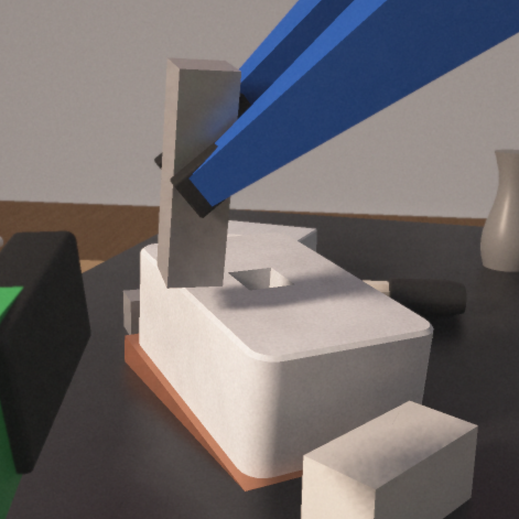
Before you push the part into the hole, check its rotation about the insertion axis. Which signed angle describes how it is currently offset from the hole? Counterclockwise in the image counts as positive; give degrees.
-10°
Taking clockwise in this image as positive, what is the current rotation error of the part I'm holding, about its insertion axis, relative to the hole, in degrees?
+10°
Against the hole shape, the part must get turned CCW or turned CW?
CCW
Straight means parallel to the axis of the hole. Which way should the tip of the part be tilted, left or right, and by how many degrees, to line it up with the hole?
Right, 2 degrees
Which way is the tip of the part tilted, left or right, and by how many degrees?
Left, 2 degrees
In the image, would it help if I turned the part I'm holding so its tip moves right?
Yes
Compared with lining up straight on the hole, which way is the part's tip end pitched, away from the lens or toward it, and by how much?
Away from the lens, 3°
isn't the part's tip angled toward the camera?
no
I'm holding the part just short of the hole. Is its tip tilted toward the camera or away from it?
Away from the camera.
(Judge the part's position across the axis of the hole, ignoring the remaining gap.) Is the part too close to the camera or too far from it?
Too close
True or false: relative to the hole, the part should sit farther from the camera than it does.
True
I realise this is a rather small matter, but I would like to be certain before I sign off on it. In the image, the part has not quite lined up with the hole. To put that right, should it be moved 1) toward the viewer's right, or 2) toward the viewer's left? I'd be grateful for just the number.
1
